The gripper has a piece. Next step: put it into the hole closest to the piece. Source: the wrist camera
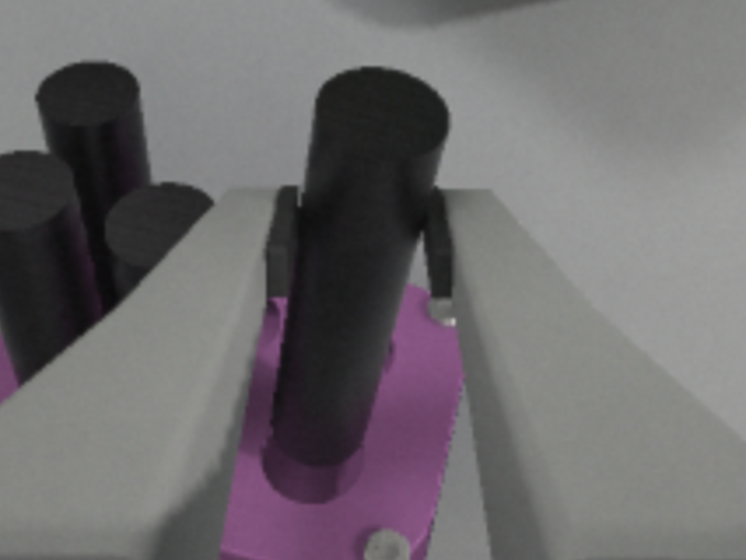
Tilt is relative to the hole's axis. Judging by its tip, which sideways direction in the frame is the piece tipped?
Left
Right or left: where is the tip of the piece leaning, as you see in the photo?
left
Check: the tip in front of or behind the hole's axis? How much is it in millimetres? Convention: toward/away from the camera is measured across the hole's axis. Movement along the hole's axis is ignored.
Behind, 0.9 mm
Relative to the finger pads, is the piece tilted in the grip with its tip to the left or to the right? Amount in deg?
Left, 8 deg
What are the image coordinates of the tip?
[318, 421]
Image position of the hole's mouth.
[312, 454]
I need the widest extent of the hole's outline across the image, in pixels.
104 px
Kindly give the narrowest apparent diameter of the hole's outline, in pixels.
95 px
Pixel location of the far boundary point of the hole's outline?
[314, 408]
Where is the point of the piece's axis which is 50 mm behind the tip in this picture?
[363, 207]
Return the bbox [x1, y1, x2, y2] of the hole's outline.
[260, 409, 364, 504]
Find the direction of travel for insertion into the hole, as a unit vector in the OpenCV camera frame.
[-0.05, 0.74, 0.67]
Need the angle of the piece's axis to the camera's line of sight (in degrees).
30 deg
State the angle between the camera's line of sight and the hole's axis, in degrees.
29 deg
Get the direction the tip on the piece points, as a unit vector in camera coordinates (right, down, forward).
[-0.14, 0.72, 0.68]
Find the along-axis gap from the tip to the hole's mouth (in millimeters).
8.4 mm
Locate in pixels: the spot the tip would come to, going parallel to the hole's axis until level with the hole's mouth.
[317, 449]
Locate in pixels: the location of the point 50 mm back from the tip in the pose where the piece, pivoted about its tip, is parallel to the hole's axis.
[326, 199]
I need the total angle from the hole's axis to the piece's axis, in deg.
5 deg
